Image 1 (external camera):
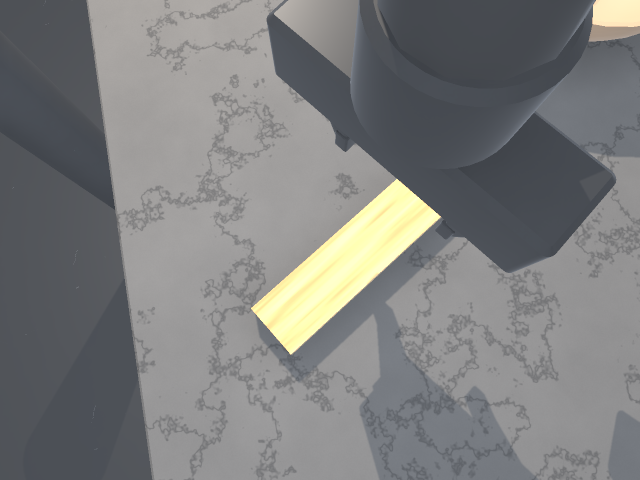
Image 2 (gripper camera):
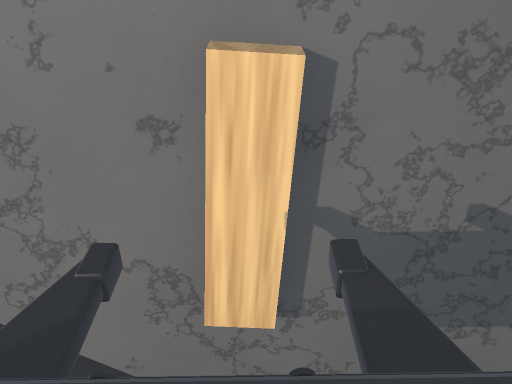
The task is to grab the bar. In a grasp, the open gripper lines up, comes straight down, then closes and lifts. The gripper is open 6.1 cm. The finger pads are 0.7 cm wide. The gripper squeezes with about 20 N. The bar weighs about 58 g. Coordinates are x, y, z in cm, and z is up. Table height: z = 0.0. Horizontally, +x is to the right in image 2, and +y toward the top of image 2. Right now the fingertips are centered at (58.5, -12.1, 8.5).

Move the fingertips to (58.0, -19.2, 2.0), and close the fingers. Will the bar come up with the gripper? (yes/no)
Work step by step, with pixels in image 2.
Open fingertips: (167, 289) and (288, 287)
Their height above the table: 2.0 cm
Way in: clear.
Between the pads: nothing. They close 0.3 cm short of it.
Answer: no
